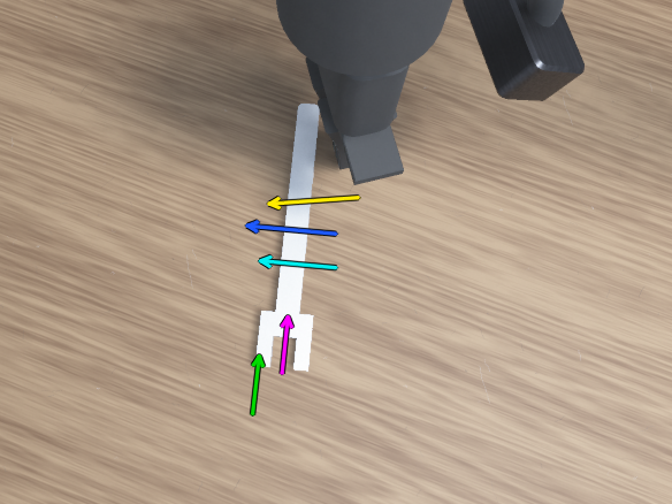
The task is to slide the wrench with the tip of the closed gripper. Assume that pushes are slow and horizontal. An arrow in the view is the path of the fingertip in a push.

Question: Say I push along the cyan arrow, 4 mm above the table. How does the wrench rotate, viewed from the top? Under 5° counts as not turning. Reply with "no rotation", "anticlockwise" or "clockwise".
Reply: clockwise
